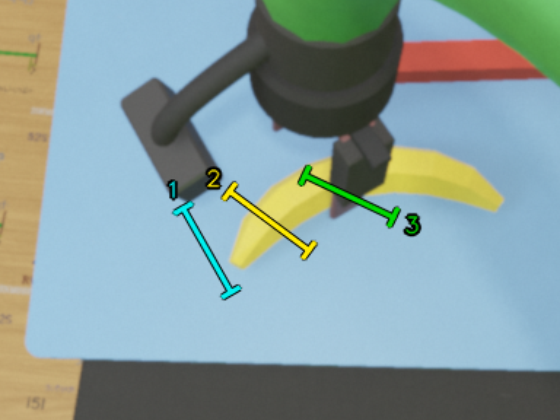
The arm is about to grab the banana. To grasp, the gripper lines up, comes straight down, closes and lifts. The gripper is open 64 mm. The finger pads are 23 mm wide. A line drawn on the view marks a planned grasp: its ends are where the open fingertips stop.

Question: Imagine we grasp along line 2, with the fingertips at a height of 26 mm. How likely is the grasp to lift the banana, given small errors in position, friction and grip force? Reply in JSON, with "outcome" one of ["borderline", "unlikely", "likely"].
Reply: {"outcome": "unlikely"}
